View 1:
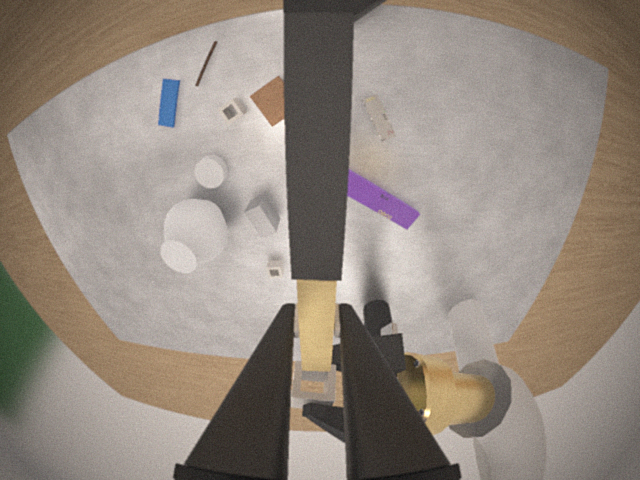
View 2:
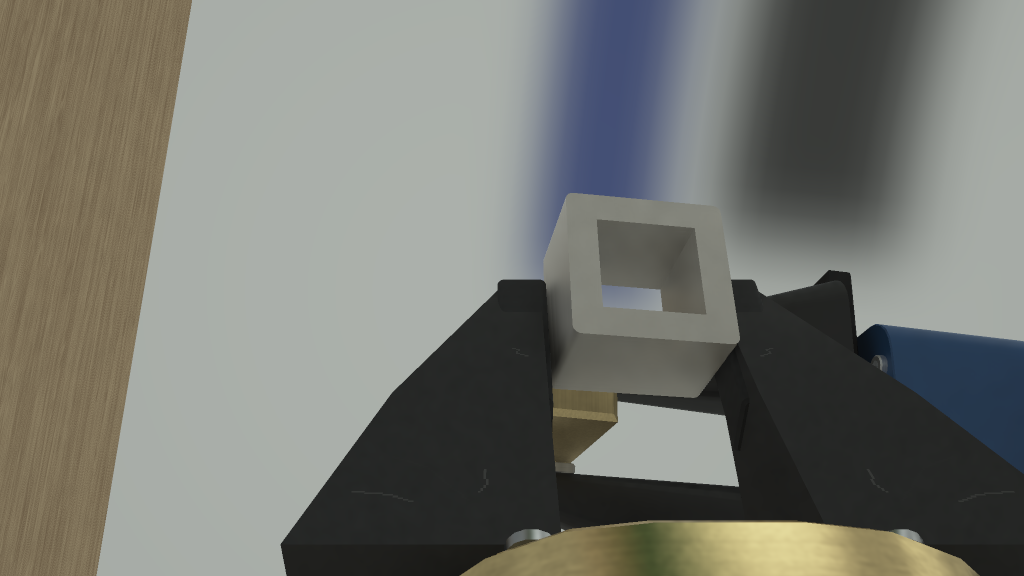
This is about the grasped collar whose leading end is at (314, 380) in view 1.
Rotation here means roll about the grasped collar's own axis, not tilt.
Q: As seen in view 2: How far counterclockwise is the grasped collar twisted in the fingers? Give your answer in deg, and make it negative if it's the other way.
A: 1
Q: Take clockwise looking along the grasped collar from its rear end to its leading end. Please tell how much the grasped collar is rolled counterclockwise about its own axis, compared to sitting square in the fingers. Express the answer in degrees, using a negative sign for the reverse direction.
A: 1
